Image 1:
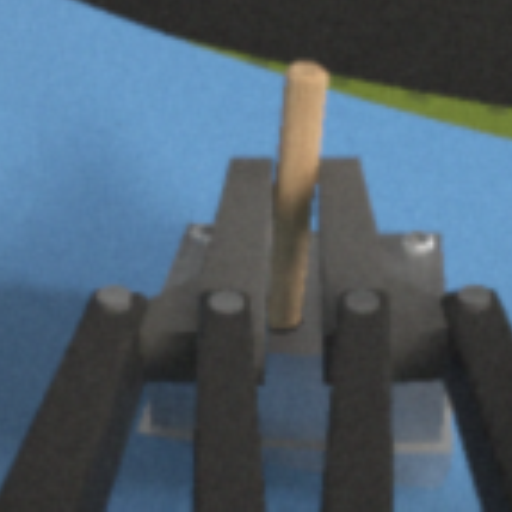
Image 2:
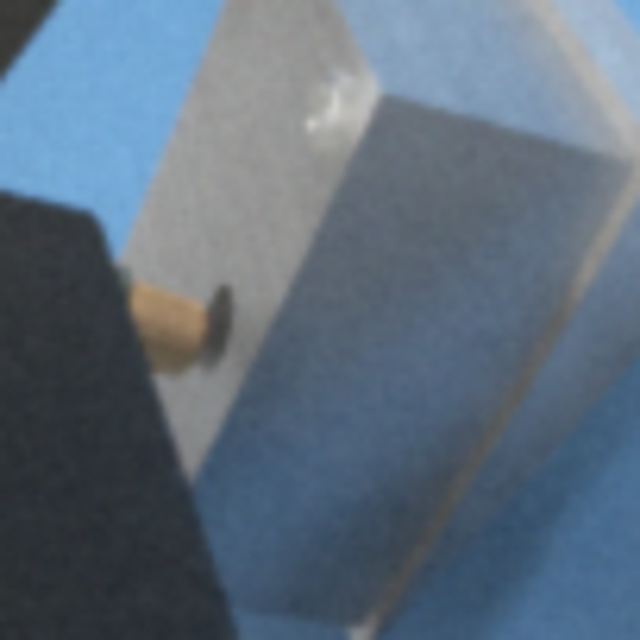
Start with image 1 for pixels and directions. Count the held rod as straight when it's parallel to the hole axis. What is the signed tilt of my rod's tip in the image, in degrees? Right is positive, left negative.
-5°

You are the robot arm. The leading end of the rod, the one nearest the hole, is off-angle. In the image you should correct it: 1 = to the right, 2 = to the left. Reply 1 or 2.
1

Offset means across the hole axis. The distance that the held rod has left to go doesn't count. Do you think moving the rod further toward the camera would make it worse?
Yes

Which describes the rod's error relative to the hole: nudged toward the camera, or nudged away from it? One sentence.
It's nudged toward the camera.

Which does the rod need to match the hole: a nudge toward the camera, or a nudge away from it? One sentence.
It needs a nudge away from the camera.
